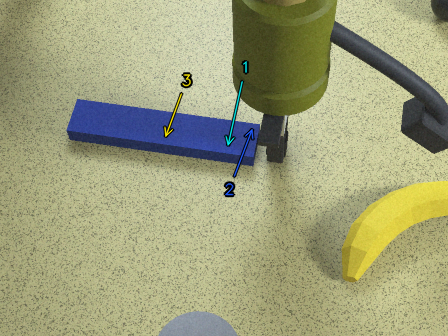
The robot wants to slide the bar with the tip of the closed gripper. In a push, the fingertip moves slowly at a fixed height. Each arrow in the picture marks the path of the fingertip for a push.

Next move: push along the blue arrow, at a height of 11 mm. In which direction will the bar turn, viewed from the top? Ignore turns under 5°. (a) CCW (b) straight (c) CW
a
